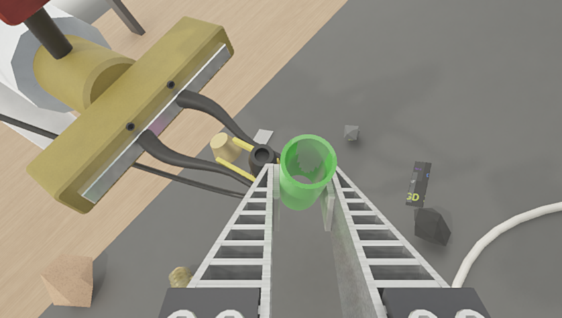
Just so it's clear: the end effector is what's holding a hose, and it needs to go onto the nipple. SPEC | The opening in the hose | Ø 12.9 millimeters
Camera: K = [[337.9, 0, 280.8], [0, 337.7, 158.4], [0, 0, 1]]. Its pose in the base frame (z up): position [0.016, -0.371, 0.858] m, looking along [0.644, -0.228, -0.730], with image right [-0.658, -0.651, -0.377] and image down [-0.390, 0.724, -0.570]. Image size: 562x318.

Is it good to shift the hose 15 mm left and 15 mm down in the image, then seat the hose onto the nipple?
Not yet. That move goes the wrong way. Move the hose 15 mm left and 15 mm up in the image. Then slide it straight on.
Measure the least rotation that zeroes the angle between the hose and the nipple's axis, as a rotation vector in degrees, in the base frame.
[1, 1, 0]
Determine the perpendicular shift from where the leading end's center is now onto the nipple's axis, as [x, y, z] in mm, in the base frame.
[18.1, -2.2, 10.9]
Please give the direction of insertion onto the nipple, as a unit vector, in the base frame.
[0.51, 0.00, -0.86]
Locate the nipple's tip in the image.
(261, 154)
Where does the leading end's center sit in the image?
(298, 191)
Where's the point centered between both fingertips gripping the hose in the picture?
(299, 180)
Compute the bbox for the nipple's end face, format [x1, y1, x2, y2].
[250, 143, 273, 166]
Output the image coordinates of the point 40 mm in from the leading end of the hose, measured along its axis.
(307, 164)
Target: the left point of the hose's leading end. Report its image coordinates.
(279, 191)
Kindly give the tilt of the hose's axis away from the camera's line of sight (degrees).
11.2 degrees
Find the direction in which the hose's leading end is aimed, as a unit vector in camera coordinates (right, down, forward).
[-0.01, 0.28, 0.96]
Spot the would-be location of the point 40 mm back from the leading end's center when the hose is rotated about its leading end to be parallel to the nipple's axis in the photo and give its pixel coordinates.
(307, 162)
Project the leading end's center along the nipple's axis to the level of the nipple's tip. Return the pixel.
(298, 191)
